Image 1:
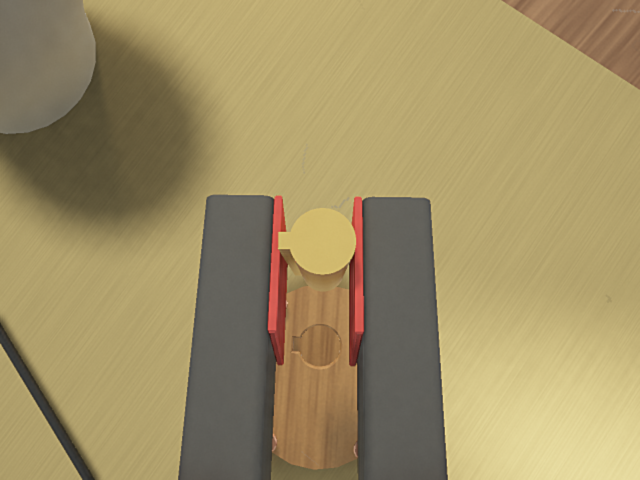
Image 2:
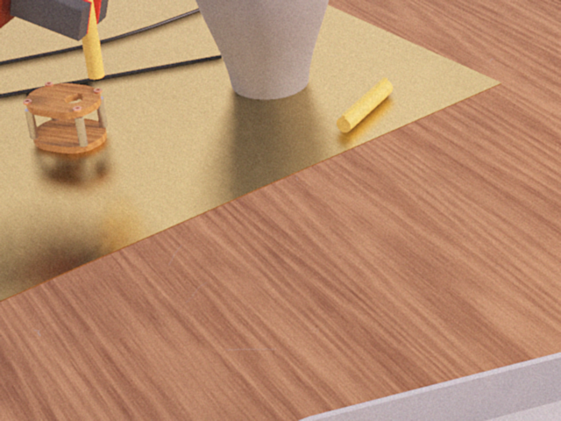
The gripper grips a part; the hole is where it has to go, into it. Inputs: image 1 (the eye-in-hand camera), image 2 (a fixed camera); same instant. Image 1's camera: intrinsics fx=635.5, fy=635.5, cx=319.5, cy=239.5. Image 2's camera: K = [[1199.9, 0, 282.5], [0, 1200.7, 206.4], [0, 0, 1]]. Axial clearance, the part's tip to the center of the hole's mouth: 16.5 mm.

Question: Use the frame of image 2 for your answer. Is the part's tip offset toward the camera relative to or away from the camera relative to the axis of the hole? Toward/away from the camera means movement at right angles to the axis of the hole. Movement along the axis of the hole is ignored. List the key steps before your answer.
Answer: Tip at (96, 75), hole at (73, 98)
Gap along the axis ≈ 16.5 mm
Pushed straight in, it lands at (100, 102)
Its miss has a component of 7.3 px toward the camera
Scale that way ≈ 0.78 px/mm
Offset = 7.3 / 0.78 = 9.4 mm
So: toward
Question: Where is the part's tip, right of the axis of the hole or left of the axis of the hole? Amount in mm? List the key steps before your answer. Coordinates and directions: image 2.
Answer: Tip at (96, 75), hole at (73, 98)
Gap along the axis ≈ 16.5 mm
Pushed straight in, it lands at (100, 102)
Its miss has a component of 25.7 px right
Scale that way ≈ 1.8 px/mm
Offset = 25.7 / 1.8 = 14.3 mm
So: right, 14.3 mm
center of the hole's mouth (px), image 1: (319, 346)
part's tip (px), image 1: (323, 270)
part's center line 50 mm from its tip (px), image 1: (322, 242)
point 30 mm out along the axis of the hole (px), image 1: (318, 352)
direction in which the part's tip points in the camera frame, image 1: [0.01, 0.13, 0.99]
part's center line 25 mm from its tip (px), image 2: (89, 33)
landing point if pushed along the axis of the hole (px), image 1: (323, 275)
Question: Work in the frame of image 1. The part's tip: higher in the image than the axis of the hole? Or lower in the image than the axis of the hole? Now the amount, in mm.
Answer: higher, 17.1 mm
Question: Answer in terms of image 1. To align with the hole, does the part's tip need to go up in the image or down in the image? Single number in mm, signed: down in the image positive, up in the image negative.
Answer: 17.1
